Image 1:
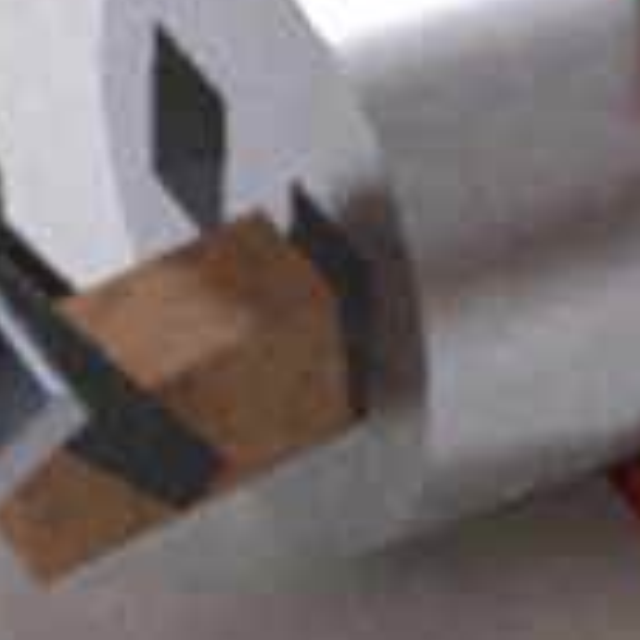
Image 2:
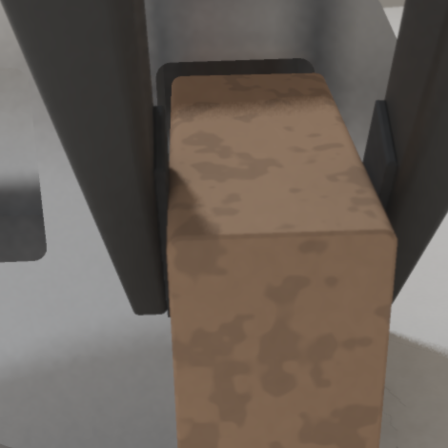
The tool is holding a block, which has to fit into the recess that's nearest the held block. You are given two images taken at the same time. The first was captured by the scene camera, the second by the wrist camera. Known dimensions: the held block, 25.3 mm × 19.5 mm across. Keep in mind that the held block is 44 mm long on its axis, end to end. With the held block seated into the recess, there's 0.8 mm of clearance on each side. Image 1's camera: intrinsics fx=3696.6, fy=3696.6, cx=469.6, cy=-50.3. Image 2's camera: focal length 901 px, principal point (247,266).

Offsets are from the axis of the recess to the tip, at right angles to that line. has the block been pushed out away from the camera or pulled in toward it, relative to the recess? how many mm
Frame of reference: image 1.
pulled in toward the camera, 0.9 mm
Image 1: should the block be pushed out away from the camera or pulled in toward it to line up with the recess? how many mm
pushed out away from the camera, 0.9 mm
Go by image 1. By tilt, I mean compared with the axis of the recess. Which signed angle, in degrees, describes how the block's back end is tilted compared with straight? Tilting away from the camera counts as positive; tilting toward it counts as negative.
+6°
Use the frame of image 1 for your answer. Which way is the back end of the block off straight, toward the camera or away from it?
Away from the camera, by 6°.
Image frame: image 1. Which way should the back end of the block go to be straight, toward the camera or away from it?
Toward the camera, by 6°.
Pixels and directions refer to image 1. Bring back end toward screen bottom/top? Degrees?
Toward screen top, 7°
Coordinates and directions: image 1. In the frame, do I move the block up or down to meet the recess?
up
